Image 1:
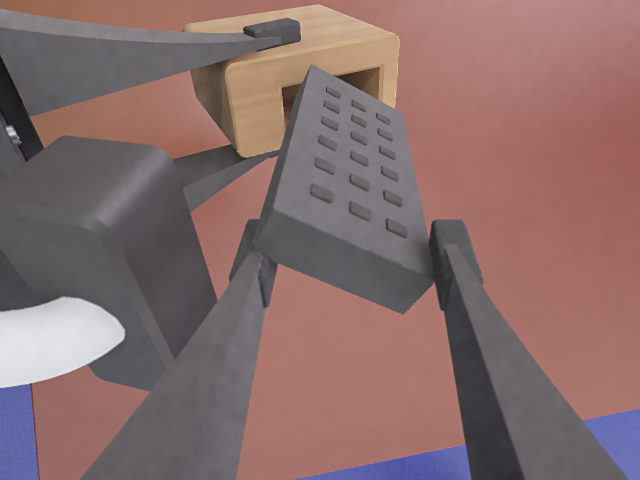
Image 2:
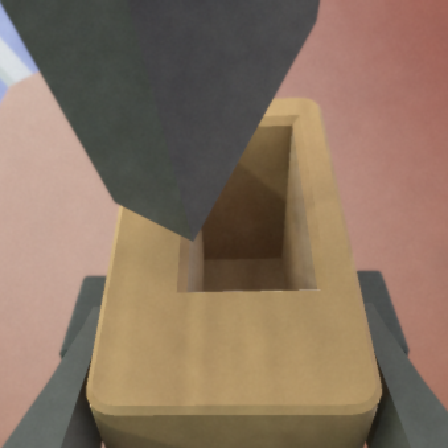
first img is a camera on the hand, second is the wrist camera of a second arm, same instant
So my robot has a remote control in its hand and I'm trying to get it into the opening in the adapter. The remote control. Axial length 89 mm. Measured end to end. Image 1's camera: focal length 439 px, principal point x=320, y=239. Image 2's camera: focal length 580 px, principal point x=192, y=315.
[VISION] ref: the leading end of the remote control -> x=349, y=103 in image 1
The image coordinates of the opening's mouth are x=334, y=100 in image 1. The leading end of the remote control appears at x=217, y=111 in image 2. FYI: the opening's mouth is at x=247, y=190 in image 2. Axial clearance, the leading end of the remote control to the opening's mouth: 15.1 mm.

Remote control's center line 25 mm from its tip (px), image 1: x=348, y=133
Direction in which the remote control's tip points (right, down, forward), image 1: [0.06, -0.62, 0.79]
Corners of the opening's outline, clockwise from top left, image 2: x=195, y=122, x=293, y=118, x=318, y=283, x=186, y=285
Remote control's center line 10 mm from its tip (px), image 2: x=213, y=68
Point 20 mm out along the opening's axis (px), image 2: x=249, y=70
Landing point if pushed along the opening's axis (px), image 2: x=219, y=198
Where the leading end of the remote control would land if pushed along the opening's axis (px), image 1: x=330, y=90
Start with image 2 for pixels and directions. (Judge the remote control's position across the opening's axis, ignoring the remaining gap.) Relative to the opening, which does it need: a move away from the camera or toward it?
away
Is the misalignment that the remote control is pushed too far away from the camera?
No
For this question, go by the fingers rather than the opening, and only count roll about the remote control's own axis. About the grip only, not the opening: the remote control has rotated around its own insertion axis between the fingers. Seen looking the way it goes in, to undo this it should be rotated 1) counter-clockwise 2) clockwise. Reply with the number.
1
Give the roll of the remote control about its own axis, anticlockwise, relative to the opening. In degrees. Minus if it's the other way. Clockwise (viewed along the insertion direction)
-29
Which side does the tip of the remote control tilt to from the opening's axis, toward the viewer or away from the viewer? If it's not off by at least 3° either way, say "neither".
Away
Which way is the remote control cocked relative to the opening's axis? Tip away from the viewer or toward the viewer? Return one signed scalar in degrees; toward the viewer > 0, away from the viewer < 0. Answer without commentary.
-30
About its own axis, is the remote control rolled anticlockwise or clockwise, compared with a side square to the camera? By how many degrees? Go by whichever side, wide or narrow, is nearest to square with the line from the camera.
33° clockwise
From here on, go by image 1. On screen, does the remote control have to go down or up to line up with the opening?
Down
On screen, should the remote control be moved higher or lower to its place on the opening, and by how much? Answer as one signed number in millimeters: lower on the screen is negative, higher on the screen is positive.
-2 mm
